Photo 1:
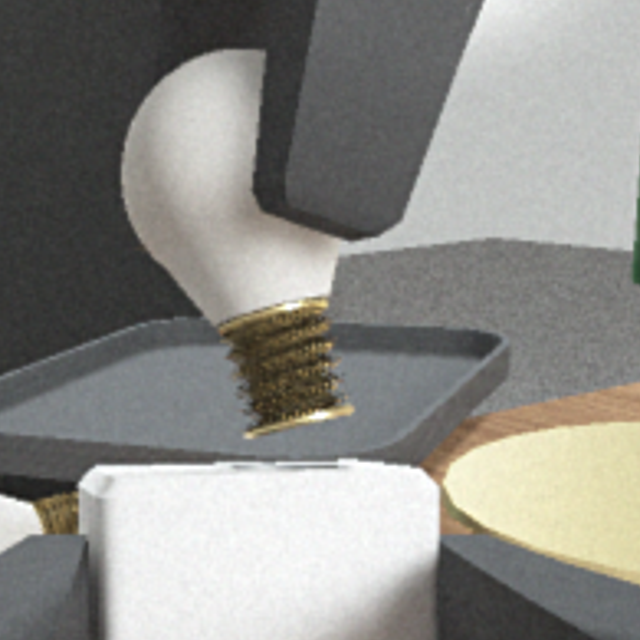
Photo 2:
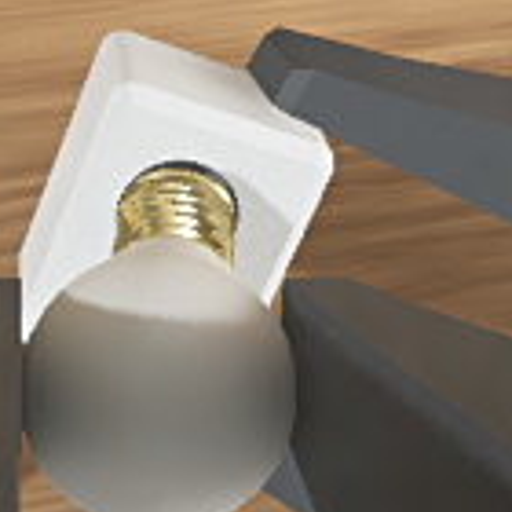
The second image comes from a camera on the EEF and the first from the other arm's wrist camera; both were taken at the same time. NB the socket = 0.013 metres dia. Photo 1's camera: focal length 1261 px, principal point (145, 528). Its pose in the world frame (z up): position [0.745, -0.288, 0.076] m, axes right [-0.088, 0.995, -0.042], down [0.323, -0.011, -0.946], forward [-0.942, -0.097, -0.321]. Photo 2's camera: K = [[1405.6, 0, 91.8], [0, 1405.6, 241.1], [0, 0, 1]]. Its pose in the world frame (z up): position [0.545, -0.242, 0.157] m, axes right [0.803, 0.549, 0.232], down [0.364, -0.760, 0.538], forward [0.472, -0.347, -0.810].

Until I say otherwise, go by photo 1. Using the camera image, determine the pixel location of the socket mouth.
(285, 466)

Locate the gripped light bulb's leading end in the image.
(299, 426)

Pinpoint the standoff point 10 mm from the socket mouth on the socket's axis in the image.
(284, 367)

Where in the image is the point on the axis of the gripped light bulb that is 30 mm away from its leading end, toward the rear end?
(229, 139)

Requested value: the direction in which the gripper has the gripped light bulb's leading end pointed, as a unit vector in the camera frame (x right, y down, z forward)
[0.24, 0.97, 0.03]

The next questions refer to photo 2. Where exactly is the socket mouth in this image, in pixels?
(177, 217)

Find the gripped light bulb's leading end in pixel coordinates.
(177, 215)

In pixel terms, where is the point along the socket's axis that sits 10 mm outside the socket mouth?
(187, 260)

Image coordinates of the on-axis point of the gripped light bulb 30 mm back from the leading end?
(153, 419)

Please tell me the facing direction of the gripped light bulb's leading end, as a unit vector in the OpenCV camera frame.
[0.11, -0.58, 0.80]

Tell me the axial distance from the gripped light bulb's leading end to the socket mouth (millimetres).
4 mm

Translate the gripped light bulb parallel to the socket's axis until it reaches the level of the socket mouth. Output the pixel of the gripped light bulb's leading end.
(173, 199)

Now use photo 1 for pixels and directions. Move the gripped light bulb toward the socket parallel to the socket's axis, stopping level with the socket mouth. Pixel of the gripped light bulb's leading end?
(299, 465)

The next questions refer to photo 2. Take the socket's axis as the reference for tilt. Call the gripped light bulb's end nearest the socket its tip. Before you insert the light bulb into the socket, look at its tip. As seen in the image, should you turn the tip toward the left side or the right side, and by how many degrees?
The left side, 11 degrees

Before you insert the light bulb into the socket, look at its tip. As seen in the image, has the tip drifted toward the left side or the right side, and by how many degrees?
The right side, 11 degrees

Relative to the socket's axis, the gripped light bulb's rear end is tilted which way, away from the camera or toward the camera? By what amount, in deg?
away, 8 degrees

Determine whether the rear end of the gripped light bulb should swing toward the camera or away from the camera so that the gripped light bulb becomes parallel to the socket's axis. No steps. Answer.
toward

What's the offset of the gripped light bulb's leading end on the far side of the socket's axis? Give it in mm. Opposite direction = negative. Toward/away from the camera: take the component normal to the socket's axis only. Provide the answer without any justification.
-2

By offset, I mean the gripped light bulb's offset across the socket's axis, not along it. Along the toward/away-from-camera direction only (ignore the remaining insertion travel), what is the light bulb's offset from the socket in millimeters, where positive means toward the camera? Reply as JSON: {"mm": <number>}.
{"mm": 2}
